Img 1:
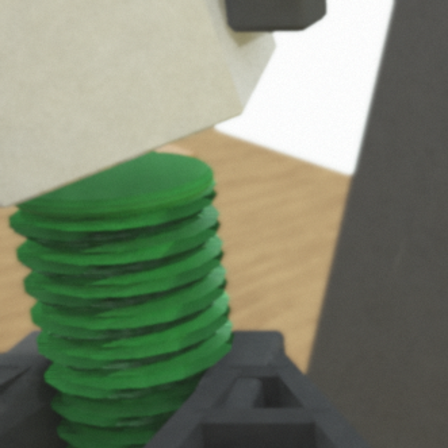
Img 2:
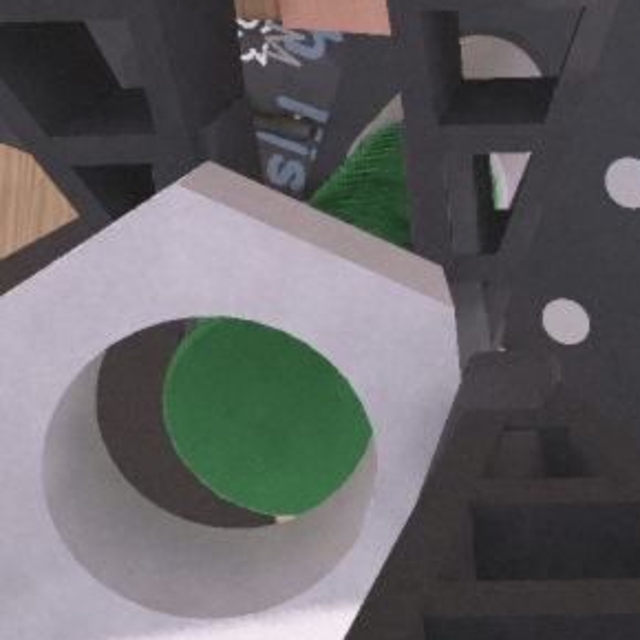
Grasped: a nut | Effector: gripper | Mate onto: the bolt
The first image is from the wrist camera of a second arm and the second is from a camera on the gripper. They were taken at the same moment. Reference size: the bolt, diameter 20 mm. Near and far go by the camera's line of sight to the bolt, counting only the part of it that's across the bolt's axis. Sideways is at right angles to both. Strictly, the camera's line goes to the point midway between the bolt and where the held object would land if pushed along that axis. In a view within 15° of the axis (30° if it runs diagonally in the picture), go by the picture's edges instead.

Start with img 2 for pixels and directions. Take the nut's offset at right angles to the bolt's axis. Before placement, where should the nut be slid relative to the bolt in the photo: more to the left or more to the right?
It should be slid more to the right.

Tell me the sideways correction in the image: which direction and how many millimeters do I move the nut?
Right, 0.9 mm

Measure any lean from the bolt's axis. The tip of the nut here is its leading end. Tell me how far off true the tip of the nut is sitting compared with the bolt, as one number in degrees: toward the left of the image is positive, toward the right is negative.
12°

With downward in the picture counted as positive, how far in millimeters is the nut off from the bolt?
-4.1 mm

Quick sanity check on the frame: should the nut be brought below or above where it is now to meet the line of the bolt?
Below

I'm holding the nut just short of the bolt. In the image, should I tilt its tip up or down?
Up
